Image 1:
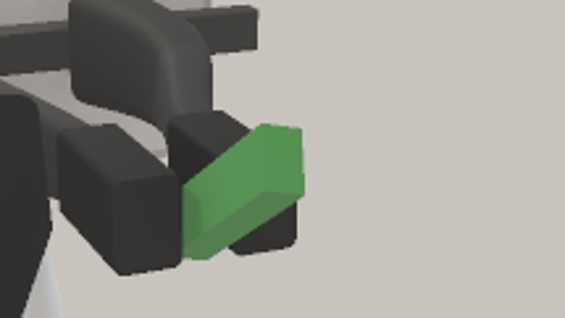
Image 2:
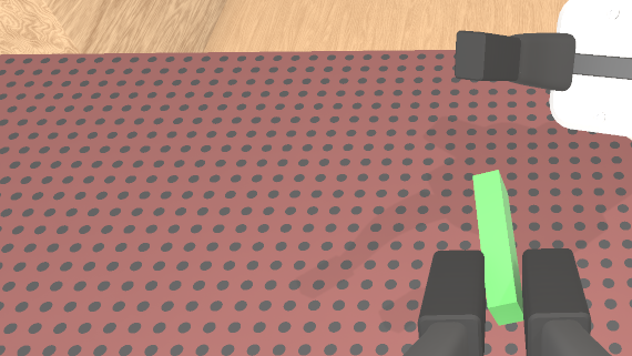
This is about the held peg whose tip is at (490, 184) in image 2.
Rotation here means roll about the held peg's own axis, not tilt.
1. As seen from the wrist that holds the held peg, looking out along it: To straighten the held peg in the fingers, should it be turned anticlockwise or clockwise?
clockwise
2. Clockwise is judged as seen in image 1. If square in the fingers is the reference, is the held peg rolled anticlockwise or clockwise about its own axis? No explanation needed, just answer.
clockwise
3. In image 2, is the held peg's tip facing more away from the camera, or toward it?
away
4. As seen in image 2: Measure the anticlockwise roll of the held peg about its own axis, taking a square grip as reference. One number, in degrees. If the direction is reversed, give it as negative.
13
